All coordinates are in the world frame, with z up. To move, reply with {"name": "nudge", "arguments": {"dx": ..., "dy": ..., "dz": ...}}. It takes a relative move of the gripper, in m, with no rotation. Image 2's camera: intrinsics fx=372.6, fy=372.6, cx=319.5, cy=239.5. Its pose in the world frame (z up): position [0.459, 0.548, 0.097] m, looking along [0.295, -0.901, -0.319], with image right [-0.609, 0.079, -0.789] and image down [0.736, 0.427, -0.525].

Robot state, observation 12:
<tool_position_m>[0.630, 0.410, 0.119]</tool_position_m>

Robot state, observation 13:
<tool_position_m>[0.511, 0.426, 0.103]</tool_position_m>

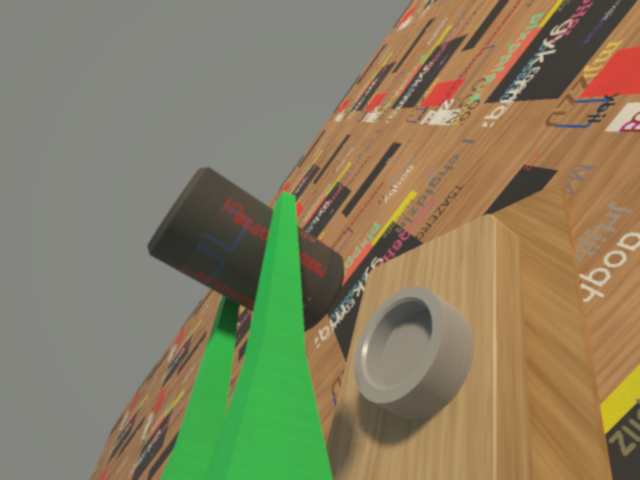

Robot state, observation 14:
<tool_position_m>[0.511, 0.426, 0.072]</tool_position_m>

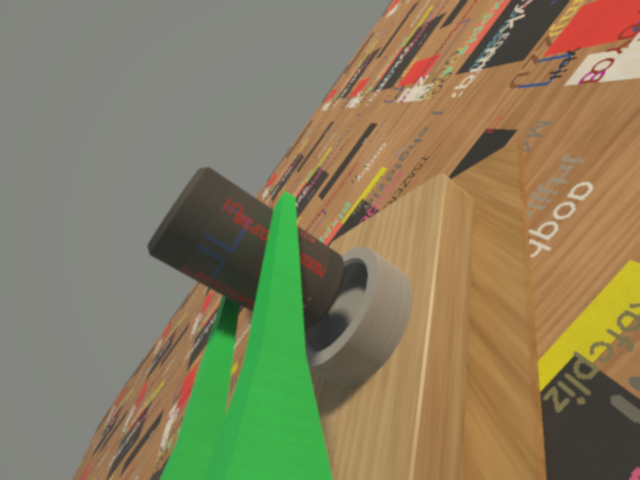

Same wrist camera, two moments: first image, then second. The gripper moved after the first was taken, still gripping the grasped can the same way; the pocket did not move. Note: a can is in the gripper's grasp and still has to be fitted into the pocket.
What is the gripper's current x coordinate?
0.511 m
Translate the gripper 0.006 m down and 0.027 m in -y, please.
{"name": "nudge", "arguments": {"dx": 0.000, "dy": -0.027, "dz": -0.006}}
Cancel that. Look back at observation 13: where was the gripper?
[0.511, 0.426, 0.103]
